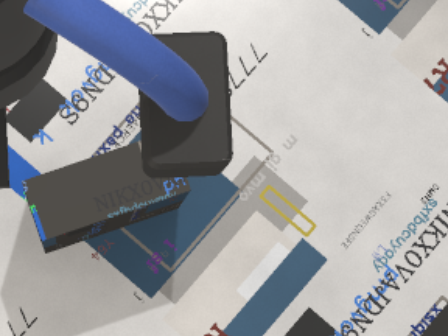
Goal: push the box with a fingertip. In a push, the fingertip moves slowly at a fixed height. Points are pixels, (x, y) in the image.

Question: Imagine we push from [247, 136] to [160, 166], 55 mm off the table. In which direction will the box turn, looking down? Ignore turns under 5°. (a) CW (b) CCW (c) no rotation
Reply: c
